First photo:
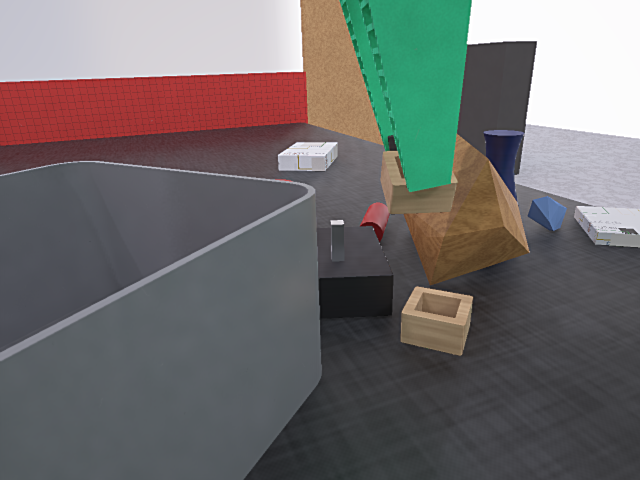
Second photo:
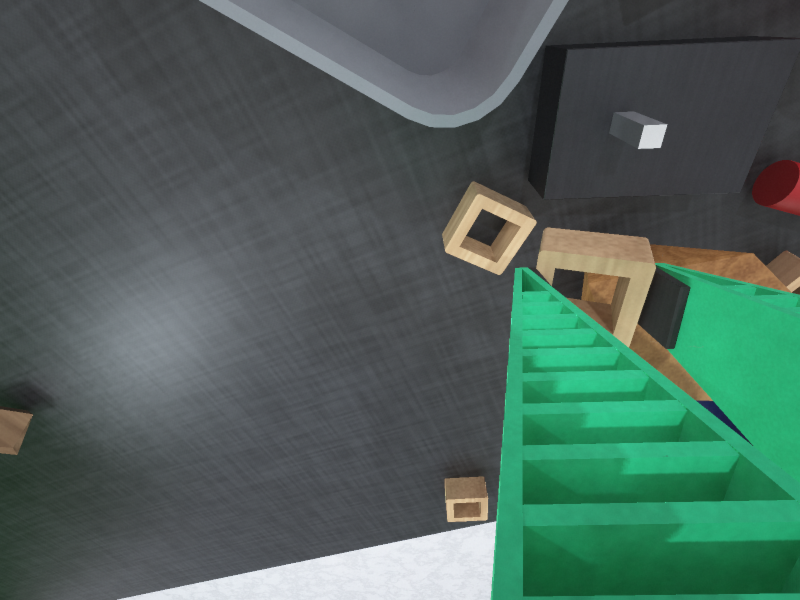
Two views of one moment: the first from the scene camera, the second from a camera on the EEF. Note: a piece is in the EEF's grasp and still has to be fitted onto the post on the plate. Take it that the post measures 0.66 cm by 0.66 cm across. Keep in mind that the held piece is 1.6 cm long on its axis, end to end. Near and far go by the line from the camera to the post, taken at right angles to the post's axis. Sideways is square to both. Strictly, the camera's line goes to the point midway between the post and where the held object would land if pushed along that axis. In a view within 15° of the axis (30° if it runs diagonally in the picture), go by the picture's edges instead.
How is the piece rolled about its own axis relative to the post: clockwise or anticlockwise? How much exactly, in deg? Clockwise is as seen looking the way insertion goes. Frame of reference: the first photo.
0.0°
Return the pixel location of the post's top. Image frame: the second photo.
[652, 136]
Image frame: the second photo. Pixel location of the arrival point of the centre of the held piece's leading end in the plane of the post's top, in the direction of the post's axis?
[564, 246]
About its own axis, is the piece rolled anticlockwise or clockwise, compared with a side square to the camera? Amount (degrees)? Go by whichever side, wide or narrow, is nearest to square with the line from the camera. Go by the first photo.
Anticlockwise, 16.6°
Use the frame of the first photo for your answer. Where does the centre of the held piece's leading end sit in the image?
[414, 195]
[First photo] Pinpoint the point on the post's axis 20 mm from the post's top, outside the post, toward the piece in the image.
[336, 185]
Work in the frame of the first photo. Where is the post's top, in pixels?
[337, 222]
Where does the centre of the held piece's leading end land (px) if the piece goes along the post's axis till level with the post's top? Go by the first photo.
[412, 232]
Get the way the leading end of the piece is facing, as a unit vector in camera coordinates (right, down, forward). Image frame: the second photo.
[0.35, -0.53, 0.77]
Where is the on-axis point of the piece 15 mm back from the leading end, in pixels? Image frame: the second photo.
[584, 300]
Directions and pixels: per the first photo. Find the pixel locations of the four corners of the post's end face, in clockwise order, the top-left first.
[330, 220], [342, 220], [344, 224], [331, 224]
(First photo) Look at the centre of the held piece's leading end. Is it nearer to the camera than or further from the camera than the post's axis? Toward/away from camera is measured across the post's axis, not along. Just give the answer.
Nearer
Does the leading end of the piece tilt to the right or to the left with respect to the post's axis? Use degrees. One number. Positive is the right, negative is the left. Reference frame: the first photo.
-2.8
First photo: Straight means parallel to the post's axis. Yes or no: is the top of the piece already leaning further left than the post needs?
no
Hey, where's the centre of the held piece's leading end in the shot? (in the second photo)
[585, 274]
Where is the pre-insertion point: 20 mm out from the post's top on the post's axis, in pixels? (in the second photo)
[691, 154]
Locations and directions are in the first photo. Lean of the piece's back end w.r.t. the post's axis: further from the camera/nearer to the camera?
Nearer
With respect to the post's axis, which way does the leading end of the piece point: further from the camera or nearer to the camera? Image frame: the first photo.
Further
